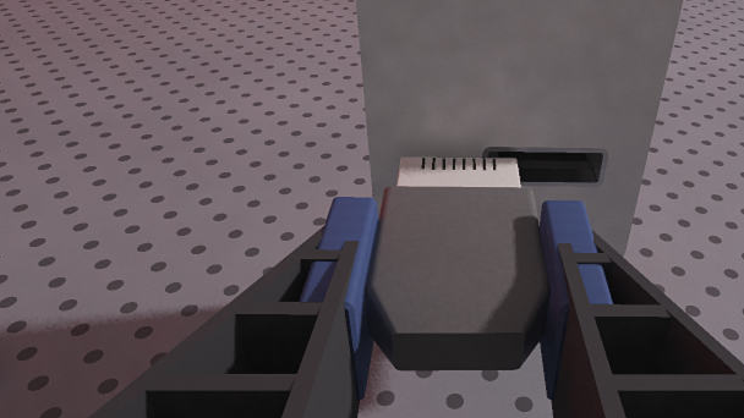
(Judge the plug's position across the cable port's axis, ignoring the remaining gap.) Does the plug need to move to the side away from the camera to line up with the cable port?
Yes

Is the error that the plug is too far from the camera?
No

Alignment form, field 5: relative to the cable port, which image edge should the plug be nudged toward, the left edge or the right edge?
Right edge

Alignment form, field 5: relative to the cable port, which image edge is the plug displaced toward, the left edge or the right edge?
Left edge

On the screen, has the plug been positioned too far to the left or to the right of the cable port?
It has been positioned too far to the left.
